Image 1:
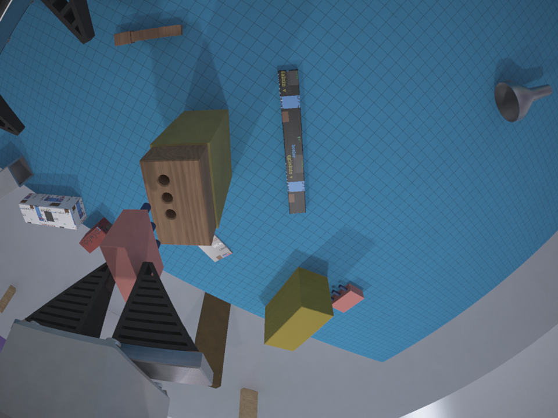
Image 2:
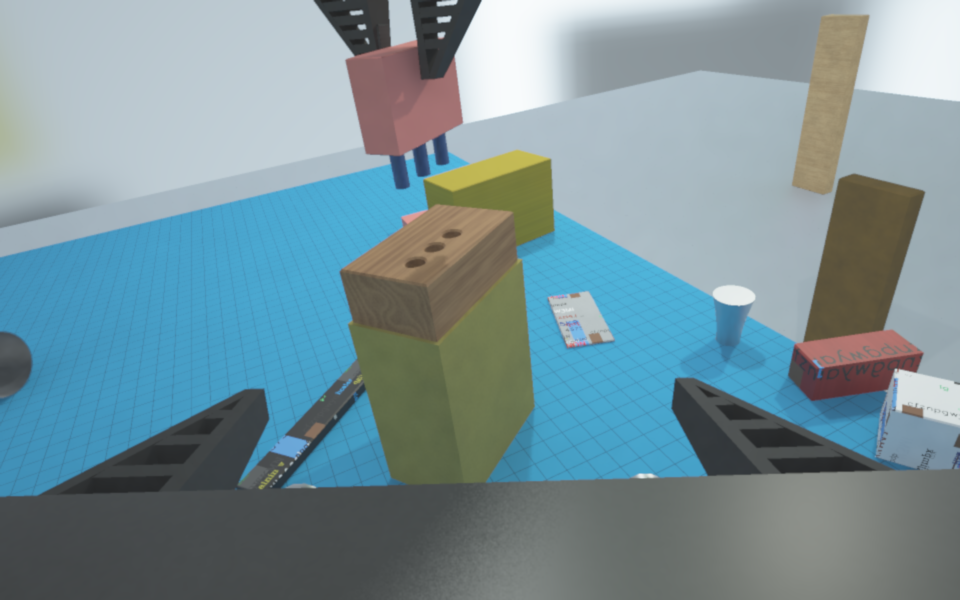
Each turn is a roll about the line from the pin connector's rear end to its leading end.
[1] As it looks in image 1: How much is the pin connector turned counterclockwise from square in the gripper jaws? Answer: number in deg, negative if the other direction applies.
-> -0.9
